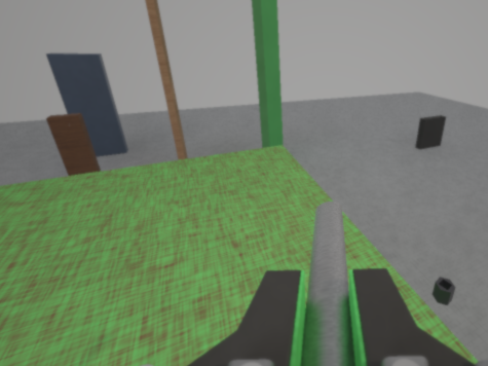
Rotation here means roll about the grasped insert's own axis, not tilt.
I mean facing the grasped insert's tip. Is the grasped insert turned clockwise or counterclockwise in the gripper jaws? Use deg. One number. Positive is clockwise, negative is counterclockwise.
15

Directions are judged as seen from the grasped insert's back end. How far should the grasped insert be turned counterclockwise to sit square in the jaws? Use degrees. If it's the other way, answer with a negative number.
-15

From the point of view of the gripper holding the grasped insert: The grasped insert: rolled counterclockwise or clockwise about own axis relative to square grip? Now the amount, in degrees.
counterclockwise, 15°

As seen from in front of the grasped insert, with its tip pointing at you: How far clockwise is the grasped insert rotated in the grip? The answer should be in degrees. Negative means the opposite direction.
15
